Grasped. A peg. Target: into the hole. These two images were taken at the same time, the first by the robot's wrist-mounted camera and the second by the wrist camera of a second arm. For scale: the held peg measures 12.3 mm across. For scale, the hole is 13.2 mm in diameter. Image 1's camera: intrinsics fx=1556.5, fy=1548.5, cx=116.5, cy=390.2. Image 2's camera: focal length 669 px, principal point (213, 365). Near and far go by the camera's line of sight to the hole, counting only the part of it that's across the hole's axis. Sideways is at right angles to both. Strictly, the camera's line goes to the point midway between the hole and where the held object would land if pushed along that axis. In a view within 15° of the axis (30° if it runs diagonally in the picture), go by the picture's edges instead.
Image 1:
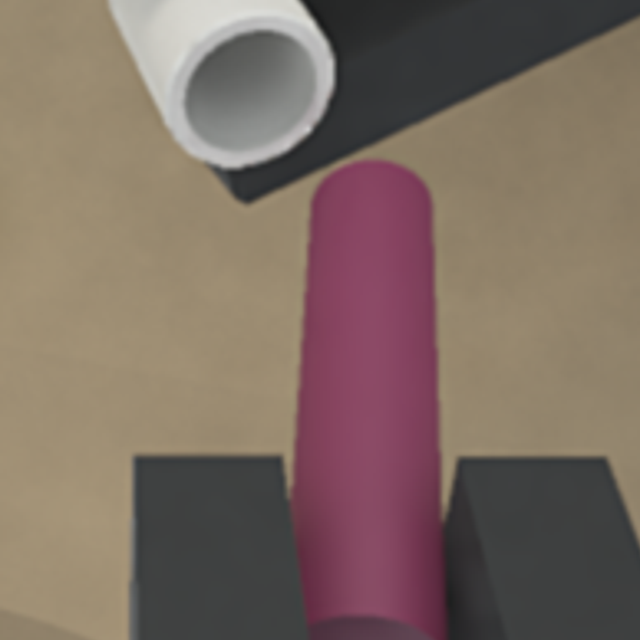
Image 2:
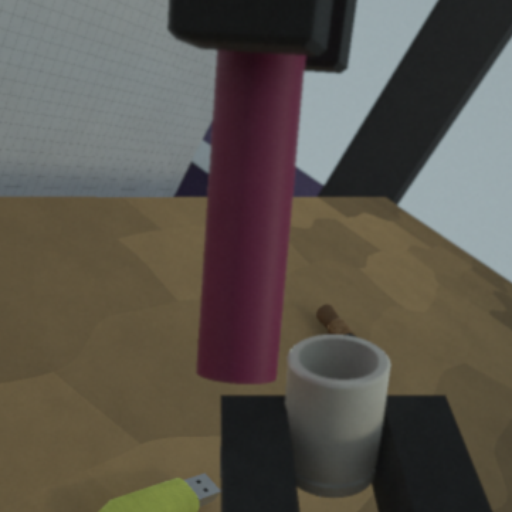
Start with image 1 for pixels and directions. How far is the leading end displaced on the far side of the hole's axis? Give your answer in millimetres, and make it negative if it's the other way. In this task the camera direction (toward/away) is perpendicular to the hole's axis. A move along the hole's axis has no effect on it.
19
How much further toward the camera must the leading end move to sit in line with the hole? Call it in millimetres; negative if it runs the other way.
19
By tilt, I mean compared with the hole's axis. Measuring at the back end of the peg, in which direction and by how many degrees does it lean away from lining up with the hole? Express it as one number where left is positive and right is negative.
+18°
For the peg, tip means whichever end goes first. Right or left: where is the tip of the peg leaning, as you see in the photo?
right
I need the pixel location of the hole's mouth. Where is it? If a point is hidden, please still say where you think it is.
(250, 92)
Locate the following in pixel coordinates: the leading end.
(371, 210)
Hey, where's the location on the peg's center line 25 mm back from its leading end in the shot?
(368, 373)
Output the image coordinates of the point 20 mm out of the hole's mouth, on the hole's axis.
(320, 210)
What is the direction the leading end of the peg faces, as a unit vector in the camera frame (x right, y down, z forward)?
[0.13, -0.67, 0.73]
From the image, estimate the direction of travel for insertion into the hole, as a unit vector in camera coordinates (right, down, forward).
[-0.23, -0.65, 0.73]
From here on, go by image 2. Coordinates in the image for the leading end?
(236, 374)
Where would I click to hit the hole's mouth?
(338, 358)
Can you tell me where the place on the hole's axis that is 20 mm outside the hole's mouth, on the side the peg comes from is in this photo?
(349, 242)
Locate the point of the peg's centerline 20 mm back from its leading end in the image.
(246, 241)
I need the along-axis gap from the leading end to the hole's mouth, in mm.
2 mm
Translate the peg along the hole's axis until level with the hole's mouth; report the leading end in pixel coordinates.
(236, 387)
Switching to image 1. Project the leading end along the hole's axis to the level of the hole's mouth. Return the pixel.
(363, 197)
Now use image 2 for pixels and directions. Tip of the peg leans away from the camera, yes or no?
No
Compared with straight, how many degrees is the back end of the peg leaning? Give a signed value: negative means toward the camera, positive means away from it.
+21°
